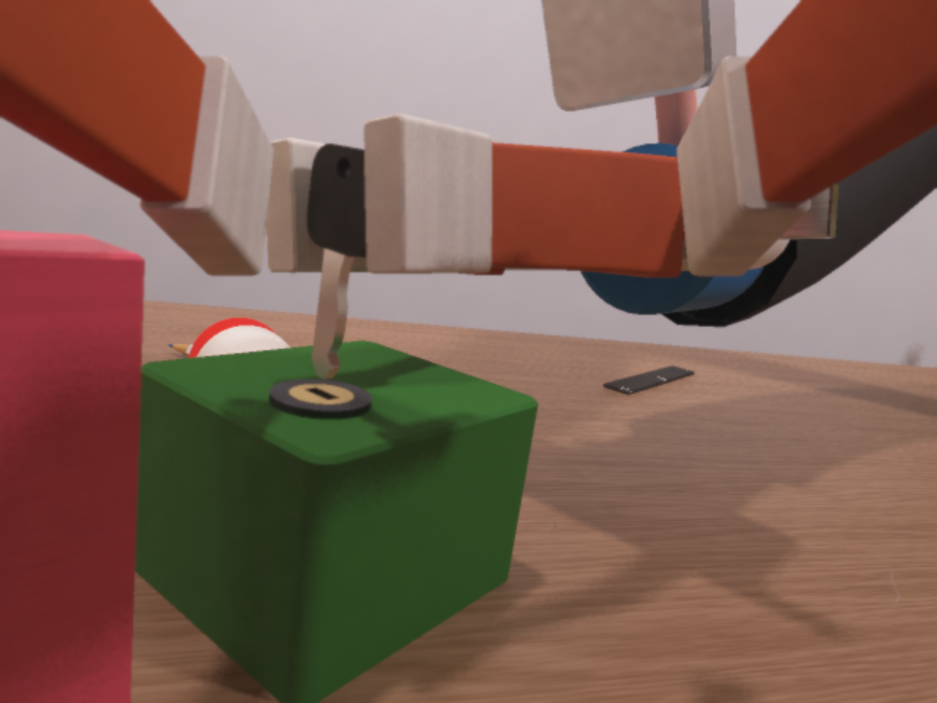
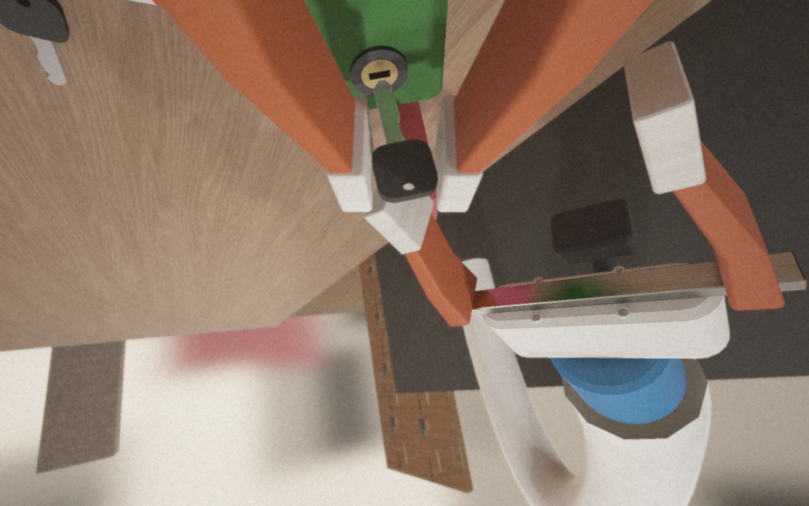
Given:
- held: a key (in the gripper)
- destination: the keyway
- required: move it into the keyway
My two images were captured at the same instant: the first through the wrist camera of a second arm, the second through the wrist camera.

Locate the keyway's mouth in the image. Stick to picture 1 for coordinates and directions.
[321, 393]

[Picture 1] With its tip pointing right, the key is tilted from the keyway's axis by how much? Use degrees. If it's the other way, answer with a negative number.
-1.4

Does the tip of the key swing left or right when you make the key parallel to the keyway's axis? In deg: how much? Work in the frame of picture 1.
Right, 1.4 deg

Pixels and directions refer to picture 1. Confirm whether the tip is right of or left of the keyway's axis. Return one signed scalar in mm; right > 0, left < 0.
0.3

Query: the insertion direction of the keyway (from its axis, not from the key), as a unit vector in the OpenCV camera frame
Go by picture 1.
[-0.14, 0.96, 0.22]

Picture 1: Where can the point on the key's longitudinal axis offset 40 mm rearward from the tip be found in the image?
[350, 176]

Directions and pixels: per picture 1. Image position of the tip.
[324, 376]

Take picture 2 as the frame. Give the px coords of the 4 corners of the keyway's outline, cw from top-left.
[368, 73], [389, 69], [390, 76], [369, 80]

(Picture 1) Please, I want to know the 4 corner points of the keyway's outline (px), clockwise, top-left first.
[303, 389], [315, 387], [340, 398], [328, 400]

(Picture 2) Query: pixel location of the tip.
[381, 82]

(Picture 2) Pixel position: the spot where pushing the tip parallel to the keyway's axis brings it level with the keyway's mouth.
[380, 74]

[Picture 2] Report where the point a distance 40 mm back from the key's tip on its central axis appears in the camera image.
[407, 183]

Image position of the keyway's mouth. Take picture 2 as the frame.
[379, 75]

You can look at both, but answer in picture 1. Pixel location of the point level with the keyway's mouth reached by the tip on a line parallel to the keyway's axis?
[323, 394]

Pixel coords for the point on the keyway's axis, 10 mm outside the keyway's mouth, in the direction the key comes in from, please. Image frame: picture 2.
[383, 97]

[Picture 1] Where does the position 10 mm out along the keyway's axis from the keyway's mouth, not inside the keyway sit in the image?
[326, 346]

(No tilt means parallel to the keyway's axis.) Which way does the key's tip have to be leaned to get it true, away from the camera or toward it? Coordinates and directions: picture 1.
Toward

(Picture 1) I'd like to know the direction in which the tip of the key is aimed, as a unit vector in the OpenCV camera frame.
[-0.18, 0.95, 0.26]

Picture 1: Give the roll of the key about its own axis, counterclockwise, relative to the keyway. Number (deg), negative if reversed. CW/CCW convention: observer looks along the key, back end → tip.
-3.1
